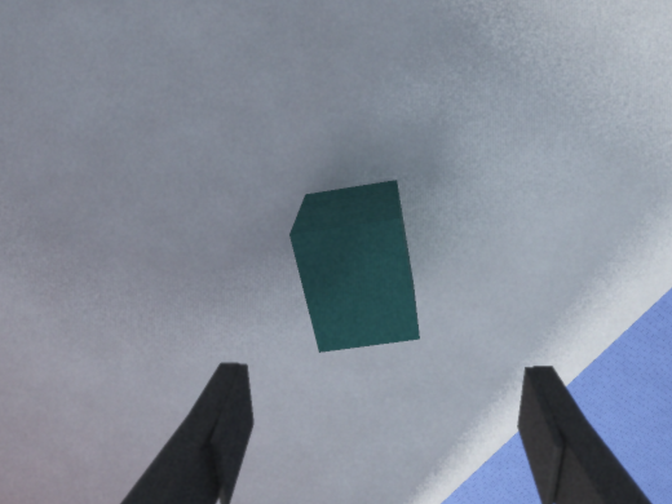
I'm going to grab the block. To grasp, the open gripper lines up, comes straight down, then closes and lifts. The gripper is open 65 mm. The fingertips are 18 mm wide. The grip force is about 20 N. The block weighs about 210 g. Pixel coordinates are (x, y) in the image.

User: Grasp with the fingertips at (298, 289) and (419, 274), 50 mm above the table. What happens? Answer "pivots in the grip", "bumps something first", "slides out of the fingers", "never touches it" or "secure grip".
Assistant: secure grip
